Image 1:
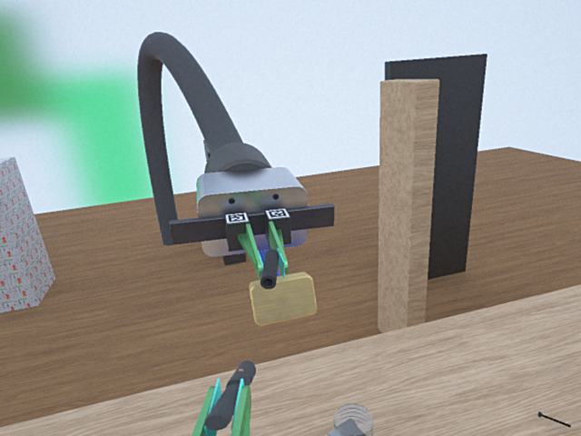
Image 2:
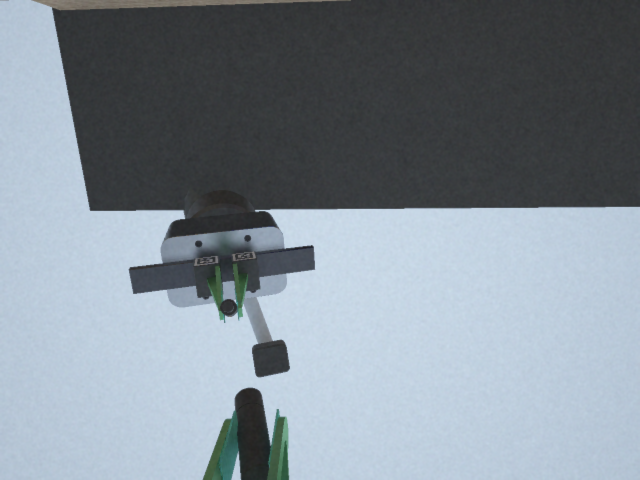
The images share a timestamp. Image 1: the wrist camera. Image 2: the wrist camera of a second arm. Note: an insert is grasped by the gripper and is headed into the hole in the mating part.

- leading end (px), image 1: (249, 366)
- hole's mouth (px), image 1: (268, 282)
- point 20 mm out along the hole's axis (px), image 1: (265, 303)
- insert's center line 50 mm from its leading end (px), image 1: (225, 406)
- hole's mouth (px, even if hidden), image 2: (248, 399)
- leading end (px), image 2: (228, 306)
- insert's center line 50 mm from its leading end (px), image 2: (230, 311)
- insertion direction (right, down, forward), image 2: [0.24, 0.33, -0.91]
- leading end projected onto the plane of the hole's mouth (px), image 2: (235, 390)
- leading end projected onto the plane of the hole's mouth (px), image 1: (262, 289)
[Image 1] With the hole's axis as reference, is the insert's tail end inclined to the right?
no
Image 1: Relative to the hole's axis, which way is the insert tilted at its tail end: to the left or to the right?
left
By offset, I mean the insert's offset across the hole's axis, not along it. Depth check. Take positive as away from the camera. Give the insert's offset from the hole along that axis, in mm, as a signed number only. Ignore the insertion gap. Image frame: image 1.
+5.0
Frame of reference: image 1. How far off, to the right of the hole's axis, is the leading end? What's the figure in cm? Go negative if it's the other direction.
-0.29
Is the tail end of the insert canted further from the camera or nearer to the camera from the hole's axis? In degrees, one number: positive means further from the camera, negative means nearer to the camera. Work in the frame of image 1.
-31
